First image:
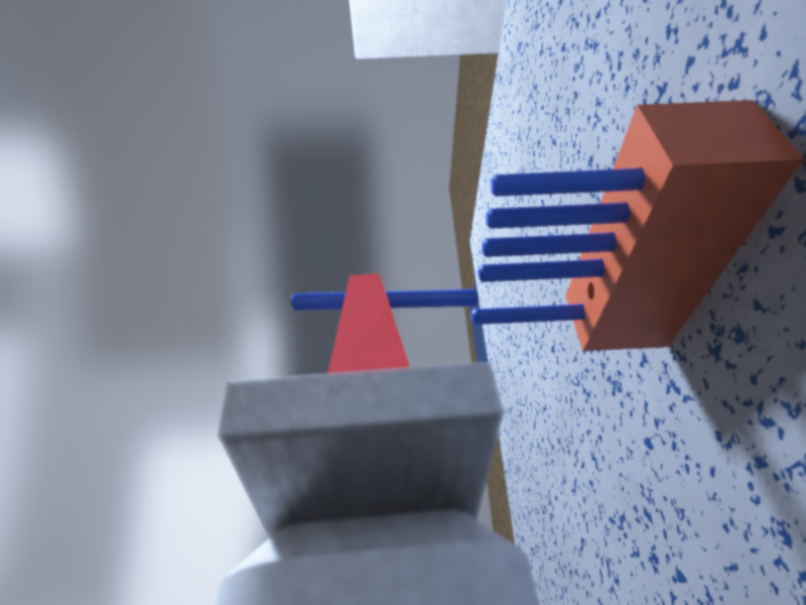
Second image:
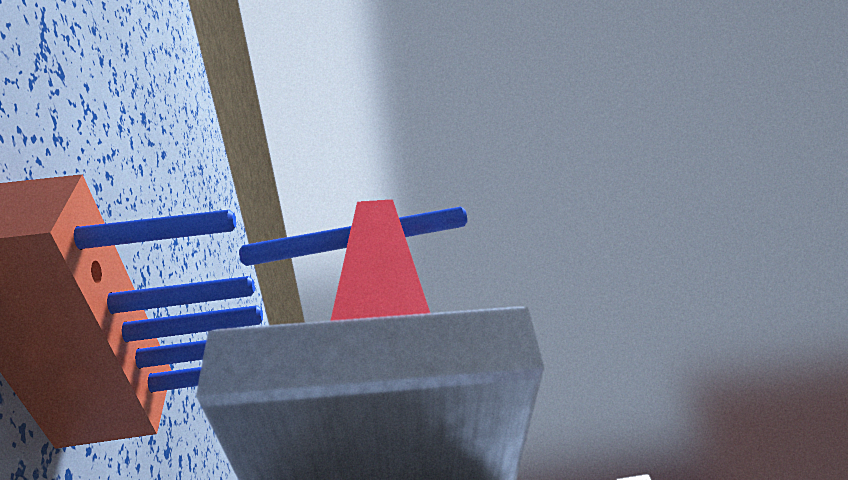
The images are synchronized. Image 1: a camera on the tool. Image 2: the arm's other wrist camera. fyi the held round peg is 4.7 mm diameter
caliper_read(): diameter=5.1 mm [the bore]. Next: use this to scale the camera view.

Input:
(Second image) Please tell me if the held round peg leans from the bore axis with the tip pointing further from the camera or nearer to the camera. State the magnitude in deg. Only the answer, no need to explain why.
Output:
Nearer, 1.3°
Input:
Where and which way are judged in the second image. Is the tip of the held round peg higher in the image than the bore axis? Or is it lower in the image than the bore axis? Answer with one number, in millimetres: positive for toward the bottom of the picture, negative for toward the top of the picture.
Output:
0
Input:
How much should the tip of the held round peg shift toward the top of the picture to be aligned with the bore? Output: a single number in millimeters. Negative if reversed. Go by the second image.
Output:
0
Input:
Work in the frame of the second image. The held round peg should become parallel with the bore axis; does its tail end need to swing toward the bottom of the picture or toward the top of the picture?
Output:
Down
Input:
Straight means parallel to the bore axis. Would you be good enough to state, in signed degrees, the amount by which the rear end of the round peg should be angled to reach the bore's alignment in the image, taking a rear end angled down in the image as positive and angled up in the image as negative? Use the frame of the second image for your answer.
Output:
+3.4°
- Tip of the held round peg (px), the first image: [478, 297]
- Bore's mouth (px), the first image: [591, 291]
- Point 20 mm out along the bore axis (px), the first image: [517, 294]
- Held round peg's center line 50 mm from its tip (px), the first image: [296, 302]
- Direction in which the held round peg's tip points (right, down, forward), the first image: [1.00, -0.02, -0.05]
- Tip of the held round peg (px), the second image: [240, 256]
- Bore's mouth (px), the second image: [96, 272]
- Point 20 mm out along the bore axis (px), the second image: [190, 260]
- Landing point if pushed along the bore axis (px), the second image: [96, 273]
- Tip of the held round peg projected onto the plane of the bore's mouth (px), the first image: [591, 292]
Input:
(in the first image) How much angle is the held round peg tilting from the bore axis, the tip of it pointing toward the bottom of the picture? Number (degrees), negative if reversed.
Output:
1.3
